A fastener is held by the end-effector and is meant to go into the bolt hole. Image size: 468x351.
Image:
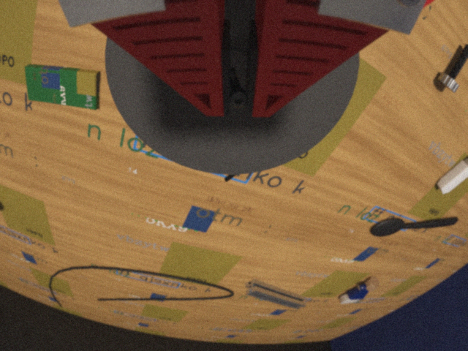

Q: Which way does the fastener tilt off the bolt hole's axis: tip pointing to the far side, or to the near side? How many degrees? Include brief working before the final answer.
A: If it were straight, the fastener would be seen about 19° from end-on
It's seen about 18° from end-on
Its back end leans 19 - 18 = 1° to the near side, so its tip points to the far side
=> 1° to the far side
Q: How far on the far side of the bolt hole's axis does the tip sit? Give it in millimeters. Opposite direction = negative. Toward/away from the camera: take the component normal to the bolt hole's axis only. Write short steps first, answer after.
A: Tip at x=232, y=75, bolt hole at x=231, y=70
Gap along the axis ≈ 21.3 mm
Pushed straight in, it lands at x=231, y=58
Its miss has a component of 12.7 px to the near side
Scale that way ≈ 2.34 px/mm
Offset = 12.7 / 2.34 = 5.4 mm
=> -5.4
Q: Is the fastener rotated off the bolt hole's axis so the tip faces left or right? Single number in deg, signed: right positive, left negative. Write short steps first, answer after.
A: Tip at x=232, y=75
20 mm back along its center line: x=238, y=99
If it were straight, that would be at x=234, y=100
The difference has a component of 4.4 px right
At about 4.02 px/mm, that's 4.4 / 4.02 = 1.1 mm
Its back end leans asin(1.1 / 20) = 3° that way, so its tip points left
=> -3
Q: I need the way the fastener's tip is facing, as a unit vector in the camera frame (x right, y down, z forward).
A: [-0.08, -0.65, 0.76]
